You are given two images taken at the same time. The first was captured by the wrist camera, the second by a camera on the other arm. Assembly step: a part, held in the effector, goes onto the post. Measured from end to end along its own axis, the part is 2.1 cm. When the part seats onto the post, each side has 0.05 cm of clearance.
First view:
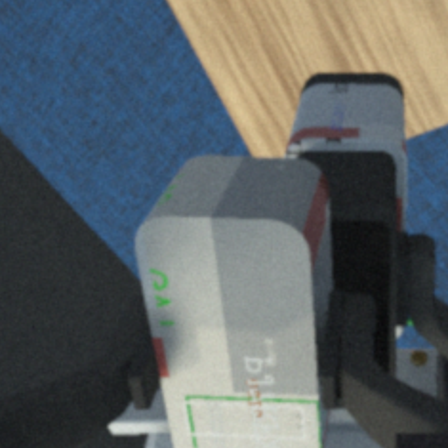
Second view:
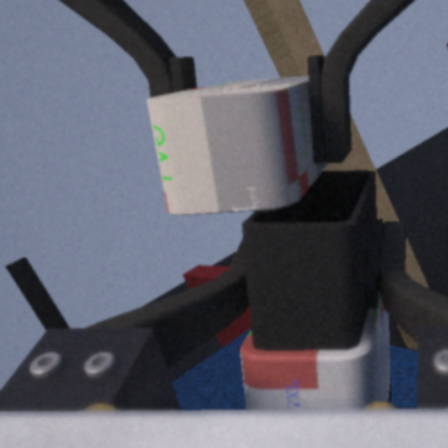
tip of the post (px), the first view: [342, 315]
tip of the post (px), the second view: [319, 193]
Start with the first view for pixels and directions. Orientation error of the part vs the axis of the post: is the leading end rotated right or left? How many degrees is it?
right, 3°
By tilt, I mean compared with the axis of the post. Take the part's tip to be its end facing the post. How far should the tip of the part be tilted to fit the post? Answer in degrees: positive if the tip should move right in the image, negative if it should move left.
-3°
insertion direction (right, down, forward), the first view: [-0.01, -0.51, 0.86]
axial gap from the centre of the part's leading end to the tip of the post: 1 mm
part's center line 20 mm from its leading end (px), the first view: [237, 356]
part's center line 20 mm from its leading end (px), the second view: [251, 91]
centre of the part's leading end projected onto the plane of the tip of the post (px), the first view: [264, 282]
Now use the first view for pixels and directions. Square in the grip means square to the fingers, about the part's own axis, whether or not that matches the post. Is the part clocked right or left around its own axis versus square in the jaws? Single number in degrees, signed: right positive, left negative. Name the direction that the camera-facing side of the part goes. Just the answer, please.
0
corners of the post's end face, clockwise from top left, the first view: [278, 205], [397, 205], [395, 408], [294, 409]
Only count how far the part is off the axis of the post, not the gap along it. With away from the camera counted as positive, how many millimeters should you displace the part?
5 mm
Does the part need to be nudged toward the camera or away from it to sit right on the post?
Away from it
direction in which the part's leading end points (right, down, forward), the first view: [0.05, -0.51, 0.86]
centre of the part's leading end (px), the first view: [263, 286]
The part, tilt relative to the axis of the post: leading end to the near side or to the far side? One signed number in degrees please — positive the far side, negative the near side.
-1
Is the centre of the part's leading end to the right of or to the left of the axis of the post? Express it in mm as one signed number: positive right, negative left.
-15
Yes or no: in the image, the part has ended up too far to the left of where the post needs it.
Yes
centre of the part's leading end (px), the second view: [263, 180]
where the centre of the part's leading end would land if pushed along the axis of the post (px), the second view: [264, 185]
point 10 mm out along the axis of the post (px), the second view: [317, 147]
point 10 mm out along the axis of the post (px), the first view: [339, 349]
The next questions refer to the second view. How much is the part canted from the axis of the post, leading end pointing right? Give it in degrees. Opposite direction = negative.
3
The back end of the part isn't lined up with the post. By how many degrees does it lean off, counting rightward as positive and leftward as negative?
-3°
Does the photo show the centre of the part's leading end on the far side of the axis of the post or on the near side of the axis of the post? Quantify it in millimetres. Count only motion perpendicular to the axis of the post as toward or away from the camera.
far side, 11 mm
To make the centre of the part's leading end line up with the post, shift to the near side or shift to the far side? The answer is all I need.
near side
